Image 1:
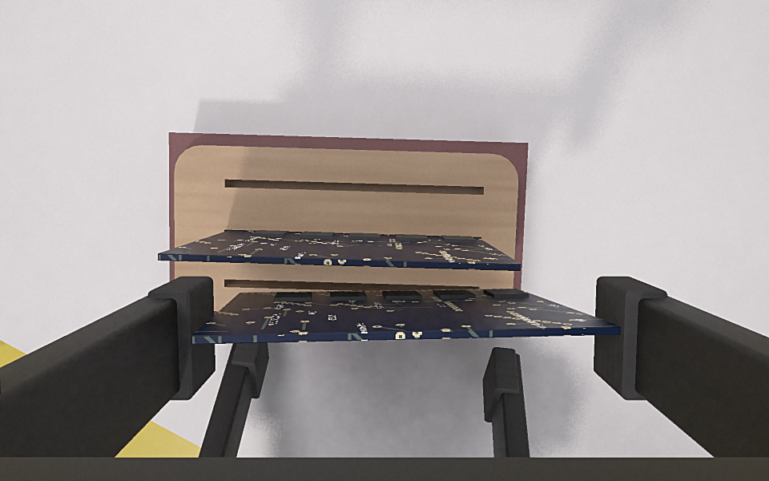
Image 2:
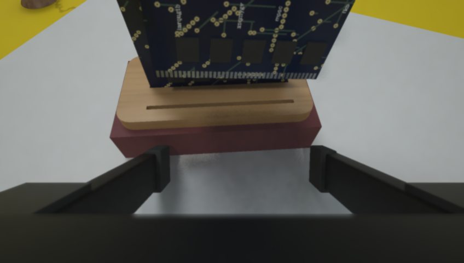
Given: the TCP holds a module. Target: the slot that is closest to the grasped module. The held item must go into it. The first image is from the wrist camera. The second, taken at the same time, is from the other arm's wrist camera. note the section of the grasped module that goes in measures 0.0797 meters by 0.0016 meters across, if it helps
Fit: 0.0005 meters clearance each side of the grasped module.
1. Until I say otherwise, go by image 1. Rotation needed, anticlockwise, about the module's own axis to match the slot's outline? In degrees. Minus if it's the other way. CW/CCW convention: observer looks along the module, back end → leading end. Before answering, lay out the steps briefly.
Across its leading end, its midline runs from (246, 295) to (510, 291)
Matched to the slot, that would run from (246, 291) to (510, 294)
So it's rolled about 2° anticlockwise
Final answer: -2
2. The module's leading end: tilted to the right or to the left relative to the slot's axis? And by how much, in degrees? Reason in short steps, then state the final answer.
Leading end at (381, 293)
50 mm back along its center line: (403, 321)
If it were straight, that would be at (380, 337)
The difference has a component of 23.7 px to the right
At about 4.83 px/mm, that's 23.7 / 4.83 = 4.9 mm
Its back end leans asin(4.9 / 50) = 6° that way, so its leading end points to the left
Final answer: Left, 6°
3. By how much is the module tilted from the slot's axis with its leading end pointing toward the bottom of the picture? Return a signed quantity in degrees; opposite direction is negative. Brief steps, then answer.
Leading end at (381, 293)
50 mm back along its center line: (403, 321)
If it were straight, that would be at (380, 337)
The difference has a component of 14.8 px toward the top of the picture
At about 4.74 px/mm, that's 14.8 / 4.74 = 3.1 mm
Its back end leans asin(3.1 / 50) = 4° that way, so its leading end points toward the bottom of the picture
Final answer: +4
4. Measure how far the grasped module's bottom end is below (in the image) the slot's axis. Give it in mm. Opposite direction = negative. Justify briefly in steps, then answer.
Leading end at (381, 293), slot at (351, 286)
Gap along the axis ≈ 17.9 mm
Pushed straight in, it lands at (381, 282)
Its miss has a component of 4.1 px toward the top of the picture
Scale that way ≈ 3.13 px/mm
Offset = 4.1 / 3.13 = 1.3 mm
Final answer: -1.3
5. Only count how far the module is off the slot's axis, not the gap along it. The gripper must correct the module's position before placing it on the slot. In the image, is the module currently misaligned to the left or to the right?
To the right
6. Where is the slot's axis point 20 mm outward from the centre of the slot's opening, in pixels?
(348, 299)
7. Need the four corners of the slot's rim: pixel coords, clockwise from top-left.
(227, 279), (476, 286), (476, 294), (227, 287)
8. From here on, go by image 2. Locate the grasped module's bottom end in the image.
(239, 77)
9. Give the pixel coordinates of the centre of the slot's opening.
(221, 104)
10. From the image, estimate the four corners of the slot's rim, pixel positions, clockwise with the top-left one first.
(148, 105), (291, 99), (292, 102), (147, 109)
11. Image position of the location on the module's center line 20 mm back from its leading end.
(245, 40)
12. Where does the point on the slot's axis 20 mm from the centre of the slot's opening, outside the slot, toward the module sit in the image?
(220, 77)
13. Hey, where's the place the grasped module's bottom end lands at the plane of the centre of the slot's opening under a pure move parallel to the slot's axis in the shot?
(238, 101)
